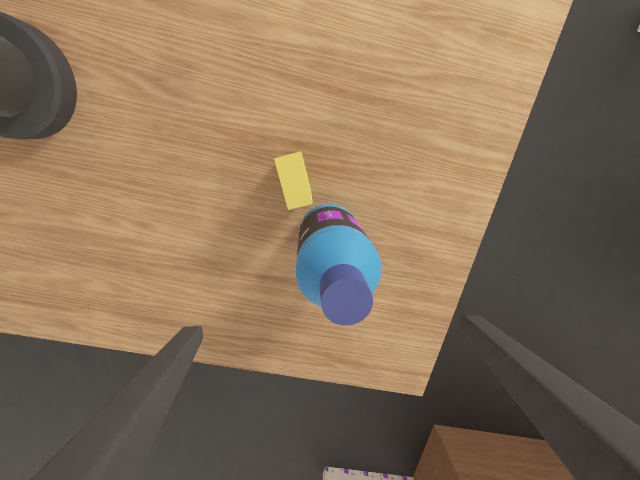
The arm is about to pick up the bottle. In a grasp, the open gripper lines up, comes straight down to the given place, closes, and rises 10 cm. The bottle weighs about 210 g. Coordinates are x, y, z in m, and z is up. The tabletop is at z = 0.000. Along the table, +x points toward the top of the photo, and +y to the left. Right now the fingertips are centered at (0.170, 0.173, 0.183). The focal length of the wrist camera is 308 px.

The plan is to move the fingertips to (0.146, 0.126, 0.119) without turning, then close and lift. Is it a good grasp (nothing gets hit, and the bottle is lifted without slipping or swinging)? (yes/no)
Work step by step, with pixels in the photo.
Open fingertips: (316, 303) and (478, 298)
Their height above the table: 0.119 m
Way in: clear.
The fingers overlap it by 0.023 m from their tips.
They only catch its edge, so the first finger pushes it aside.
Answer: no
